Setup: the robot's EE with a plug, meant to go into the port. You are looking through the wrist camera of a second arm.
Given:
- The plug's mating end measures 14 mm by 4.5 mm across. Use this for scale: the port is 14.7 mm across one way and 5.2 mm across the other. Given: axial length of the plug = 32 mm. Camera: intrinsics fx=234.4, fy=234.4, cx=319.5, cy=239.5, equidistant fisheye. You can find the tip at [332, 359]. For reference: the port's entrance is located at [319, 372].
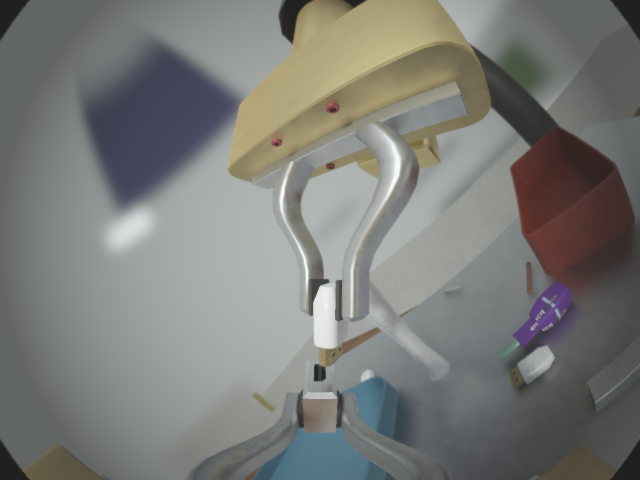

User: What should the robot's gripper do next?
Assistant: Tilt the plug's back end 3° closer to the camera, pivoting on its tip. Twist it 28° counterclockwise, as seen from its back end. Move the plug 5 mm left and 2 mm farther from the camera. Then guide it straight in.
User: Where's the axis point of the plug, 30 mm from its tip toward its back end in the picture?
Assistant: [331, 290]
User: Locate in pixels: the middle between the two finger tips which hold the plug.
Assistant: [331, 316]
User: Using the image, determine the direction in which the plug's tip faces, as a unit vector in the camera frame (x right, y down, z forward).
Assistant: [0.01, 1.00, -0.03]
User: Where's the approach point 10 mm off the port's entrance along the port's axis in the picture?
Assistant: [319, 353]
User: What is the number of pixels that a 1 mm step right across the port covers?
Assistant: 2.3
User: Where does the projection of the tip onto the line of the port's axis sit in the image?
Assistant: [319, 357]
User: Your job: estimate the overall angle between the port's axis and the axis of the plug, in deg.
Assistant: 3°
